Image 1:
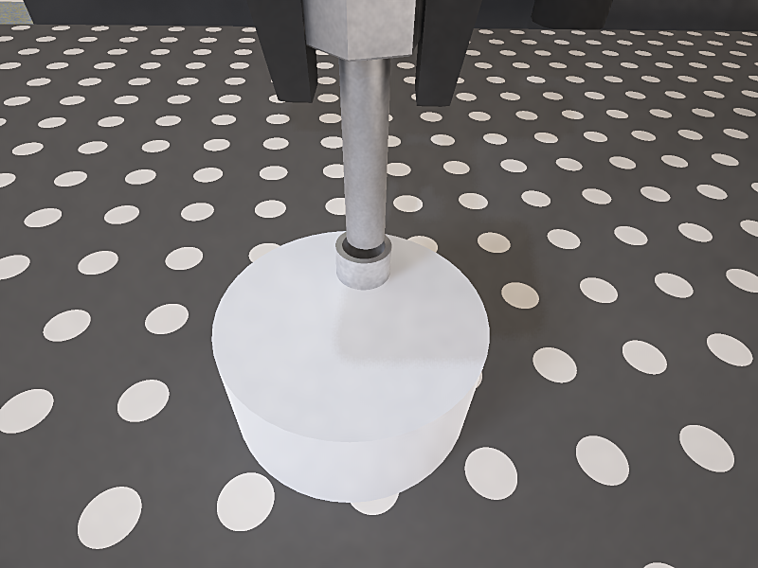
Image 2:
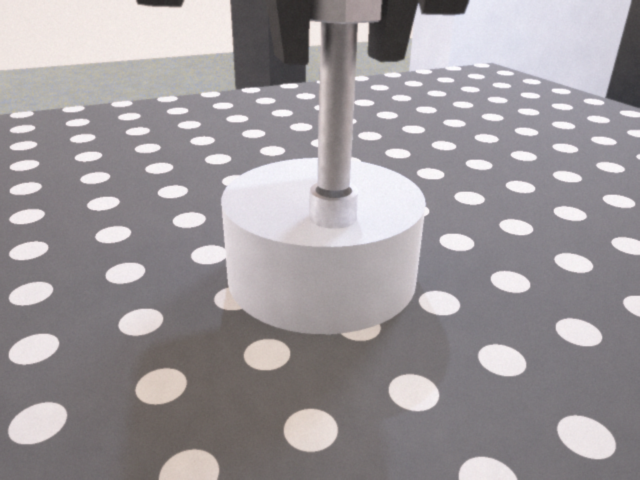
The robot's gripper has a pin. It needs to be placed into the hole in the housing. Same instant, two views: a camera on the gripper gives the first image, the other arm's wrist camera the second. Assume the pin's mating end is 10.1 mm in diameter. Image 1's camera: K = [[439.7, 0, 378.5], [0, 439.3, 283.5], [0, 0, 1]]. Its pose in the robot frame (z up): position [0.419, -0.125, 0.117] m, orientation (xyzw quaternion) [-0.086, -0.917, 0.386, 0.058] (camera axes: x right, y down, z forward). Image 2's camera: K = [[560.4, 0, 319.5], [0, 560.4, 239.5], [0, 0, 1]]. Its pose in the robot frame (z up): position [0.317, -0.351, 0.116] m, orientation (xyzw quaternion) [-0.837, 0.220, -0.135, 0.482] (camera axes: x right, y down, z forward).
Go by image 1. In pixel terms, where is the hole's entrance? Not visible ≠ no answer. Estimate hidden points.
[363, 244]

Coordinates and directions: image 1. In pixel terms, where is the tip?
[365, 236]

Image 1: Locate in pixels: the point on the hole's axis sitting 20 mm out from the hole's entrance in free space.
[365, 179]

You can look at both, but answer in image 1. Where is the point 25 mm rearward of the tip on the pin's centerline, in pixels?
[365, 151]

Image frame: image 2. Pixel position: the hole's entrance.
[333, 190]

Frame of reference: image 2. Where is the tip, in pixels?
[333, 184]

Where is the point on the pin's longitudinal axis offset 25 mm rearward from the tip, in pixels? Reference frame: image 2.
[336, 103]

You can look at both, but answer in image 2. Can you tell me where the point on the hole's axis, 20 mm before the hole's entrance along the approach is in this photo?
[335, 128]

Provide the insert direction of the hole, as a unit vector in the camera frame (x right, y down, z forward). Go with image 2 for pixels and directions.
[-0.01, 0.87, 0.50]

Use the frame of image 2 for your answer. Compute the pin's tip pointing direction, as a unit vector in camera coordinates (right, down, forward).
[-0.02, 0.89, 0.46]

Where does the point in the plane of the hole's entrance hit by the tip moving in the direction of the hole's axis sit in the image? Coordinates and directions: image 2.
[333, 191]

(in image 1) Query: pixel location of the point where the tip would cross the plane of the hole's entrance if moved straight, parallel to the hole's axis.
[365, 243]

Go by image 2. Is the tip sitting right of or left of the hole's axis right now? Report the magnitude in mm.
0.2 mm left

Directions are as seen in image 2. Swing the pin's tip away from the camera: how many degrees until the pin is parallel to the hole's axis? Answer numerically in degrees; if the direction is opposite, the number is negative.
+2.3

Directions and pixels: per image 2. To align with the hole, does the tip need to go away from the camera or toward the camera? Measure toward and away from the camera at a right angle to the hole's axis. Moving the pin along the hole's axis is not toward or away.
Away
